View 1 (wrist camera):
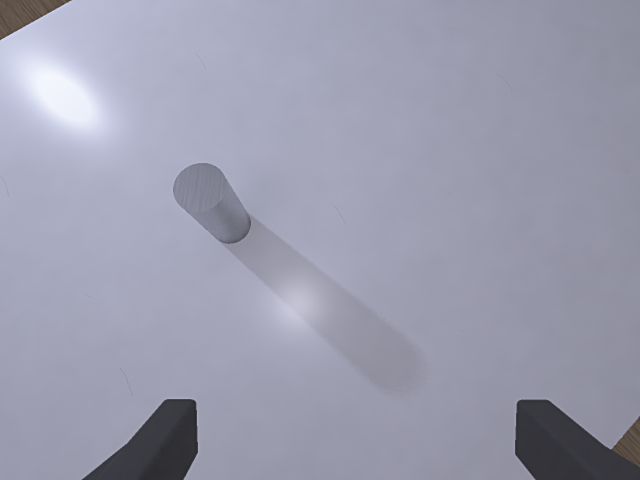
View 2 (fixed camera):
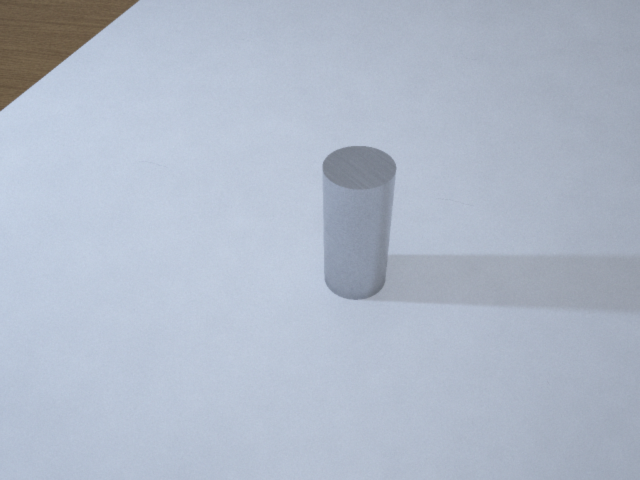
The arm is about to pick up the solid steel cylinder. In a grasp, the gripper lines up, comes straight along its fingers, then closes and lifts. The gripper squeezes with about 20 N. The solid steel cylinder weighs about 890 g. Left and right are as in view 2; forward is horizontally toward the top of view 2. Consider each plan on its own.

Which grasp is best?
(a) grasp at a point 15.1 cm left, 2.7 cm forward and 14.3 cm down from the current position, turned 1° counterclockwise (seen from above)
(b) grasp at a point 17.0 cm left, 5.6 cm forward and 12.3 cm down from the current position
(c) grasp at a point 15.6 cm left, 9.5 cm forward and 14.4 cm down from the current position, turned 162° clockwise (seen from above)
(b)
